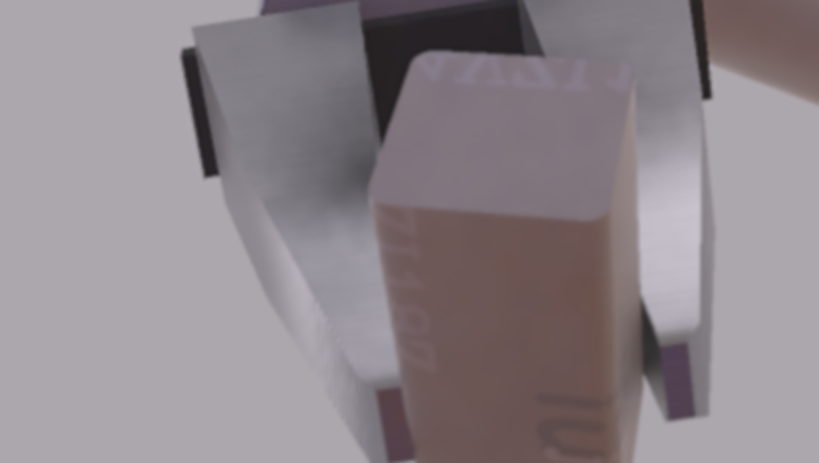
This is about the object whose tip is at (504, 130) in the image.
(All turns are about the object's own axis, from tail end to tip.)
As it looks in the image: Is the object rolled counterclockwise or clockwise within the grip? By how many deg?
19° clockwise
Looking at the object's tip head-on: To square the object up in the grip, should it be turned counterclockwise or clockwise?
Counterclockwise
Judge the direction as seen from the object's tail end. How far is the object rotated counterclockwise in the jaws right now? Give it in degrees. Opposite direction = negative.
19
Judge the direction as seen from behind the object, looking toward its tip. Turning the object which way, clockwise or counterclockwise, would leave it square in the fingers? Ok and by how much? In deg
19° clockwise
